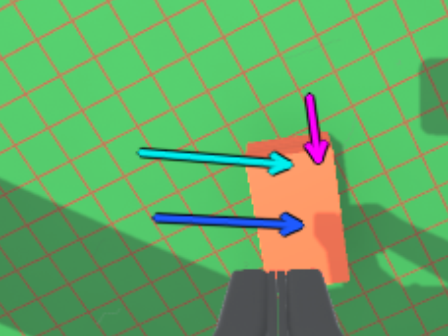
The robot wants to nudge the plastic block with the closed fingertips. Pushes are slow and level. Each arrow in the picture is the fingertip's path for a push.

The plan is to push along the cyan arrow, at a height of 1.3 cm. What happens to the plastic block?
It slides, and turns clockwise by about 35° (seen from above).
